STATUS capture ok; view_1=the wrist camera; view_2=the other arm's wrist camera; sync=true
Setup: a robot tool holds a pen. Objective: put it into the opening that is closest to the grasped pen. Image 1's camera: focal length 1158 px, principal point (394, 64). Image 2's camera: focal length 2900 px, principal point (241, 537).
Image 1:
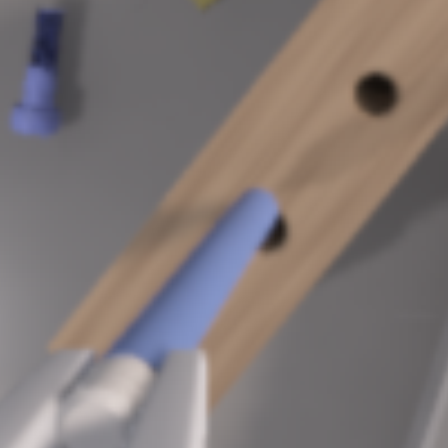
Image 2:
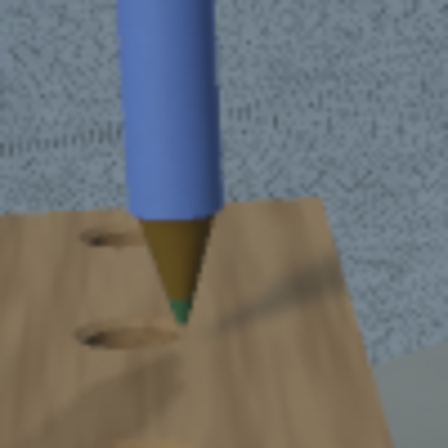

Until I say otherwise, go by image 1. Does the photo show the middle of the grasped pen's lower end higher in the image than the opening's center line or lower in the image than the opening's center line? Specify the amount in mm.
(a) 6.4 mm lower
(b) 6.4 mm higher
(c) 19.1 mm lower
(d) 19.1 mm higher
b
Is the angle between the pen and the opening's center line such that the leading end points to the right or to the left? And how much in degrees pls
0 degrees
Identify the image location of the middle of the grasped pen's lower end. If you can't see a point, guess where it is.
(263, 199)
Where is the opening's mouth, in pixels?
(265, 231)
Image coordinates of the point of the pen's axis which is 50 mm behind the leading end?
(213, 266)
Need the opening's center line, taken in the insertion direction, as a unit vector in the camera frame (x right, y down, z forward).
[0.02, -0.07, 1.00]
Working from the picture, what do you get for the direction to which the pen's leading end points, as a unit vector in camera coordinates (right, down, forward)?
[0.02, -0.07, 1.00]
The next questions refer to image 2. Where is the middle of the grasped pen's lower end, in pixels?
(182, 324)
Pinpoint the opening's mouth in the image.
(131, 332)
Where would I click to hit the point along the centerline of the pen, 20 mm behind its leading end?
(168, 75)
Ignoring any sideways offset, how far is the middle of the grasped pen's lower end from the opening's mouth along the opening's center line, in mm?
1.8 mm
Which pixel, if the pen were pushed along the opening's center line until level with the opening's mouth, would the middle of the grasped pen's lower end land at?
(183, 346)
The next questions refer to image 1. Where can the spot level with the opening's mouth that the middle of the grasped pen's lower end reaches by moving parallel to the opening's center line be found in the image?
(264, 197)
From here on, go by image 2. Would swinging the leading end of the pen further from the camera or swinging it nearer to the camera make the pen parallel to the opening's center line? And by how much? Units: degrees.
0 degrees
